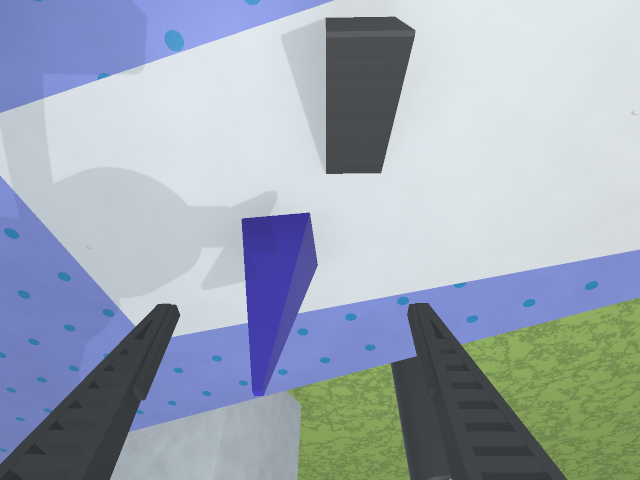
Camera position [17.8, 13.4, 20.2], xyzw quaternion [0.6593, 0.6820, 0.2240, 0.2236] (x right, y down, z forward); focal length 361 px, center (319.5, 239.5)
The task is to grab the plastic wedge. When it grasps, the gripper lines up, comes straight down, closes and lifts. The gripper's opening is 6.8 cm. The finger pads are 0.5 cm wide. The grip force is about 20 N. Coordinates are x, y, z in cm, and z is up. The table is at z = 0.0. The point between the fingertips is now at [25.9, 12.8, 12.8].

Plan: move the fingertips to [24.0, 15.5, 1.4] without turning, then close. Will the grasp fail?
No.
